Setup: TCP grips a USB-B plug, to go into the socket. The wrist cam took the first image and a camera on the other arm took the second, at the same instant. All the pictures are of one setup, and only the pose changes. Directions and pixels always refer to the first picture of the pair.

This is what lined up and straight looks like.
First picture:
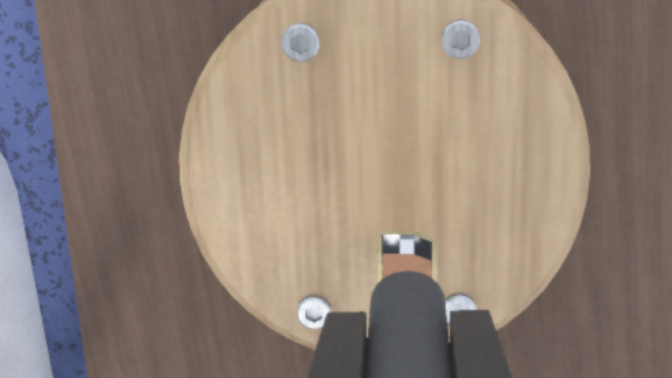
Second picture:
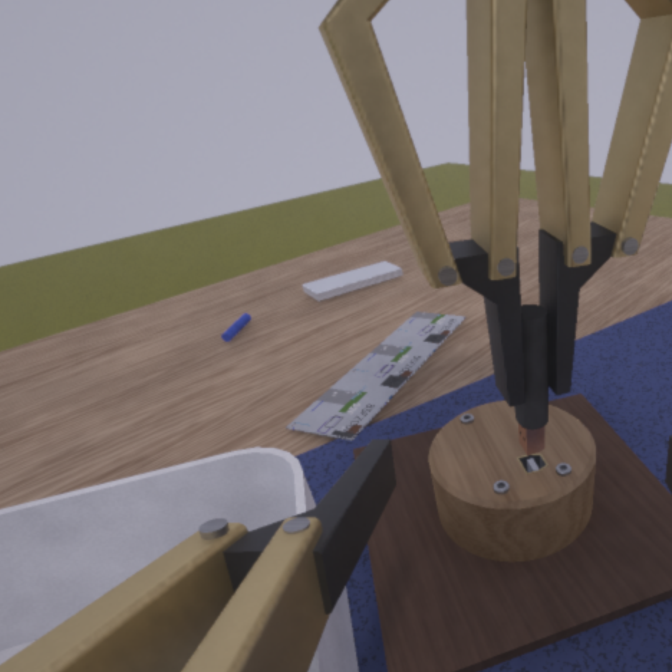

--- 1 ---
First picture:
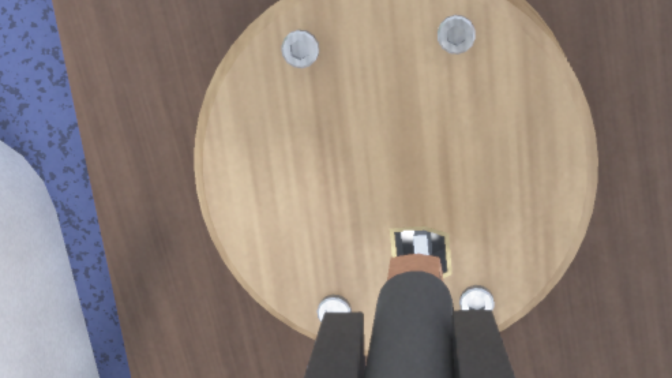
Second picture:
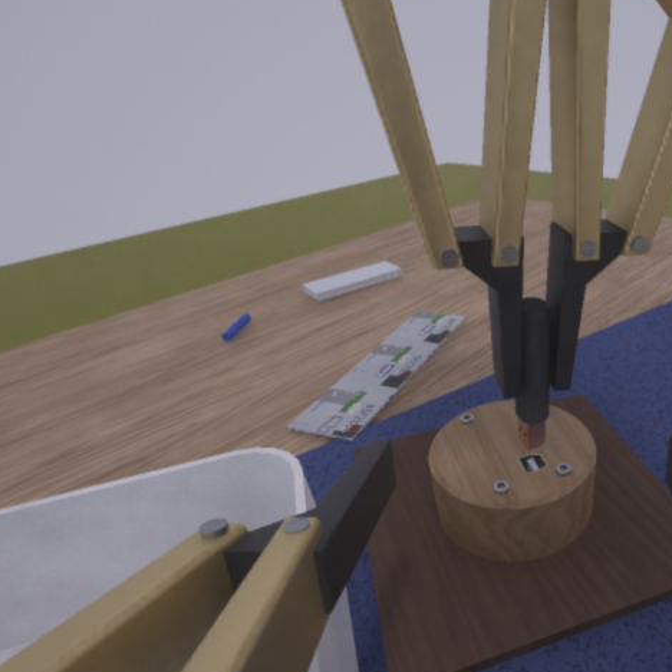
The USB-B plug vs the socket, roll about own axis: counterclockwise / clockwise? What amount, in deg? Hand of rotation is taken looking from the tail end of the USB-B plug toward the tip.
Counterclockwise, 5 degrees
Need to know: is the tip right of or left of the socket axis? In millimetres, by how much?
0.0 mm
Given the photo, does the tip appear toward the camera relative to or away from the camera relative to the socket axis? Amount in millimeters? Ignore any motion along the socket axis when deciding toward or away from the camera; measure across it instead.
Toward, 0.1 mm
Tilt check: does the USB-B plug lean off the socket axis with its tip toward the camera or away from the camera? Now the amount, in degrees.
0 degrees
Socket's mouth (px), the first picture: x=421, y=255
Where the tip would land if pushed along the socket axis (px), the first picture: x=421, y=255
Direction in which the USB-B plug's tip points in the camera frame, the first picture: [0.07, -0.36, 0.93]
